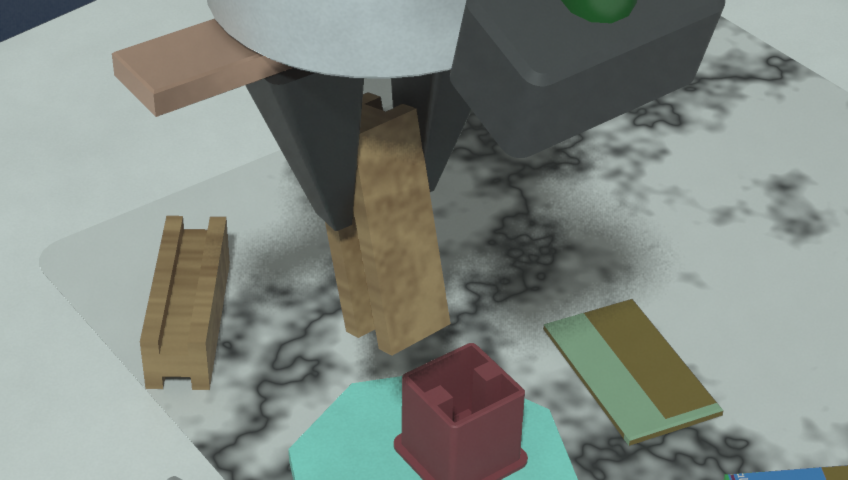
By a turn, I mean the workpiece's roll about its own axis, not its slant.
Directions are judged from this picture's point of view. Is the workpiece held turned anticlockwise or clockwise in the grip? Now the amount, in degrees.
Anticlockwise, 5°
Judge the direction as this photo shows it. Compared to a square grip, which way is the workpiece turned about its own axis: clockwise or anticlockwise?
Anticlockwise
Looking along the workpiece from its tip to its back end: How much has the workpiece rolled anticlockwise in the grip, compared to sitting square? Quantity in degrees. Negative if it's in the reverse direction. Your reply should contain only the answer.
-5
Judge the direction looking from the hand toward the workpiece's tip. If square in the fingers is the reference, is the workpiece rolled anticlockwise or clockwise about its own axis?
Anticlockwise
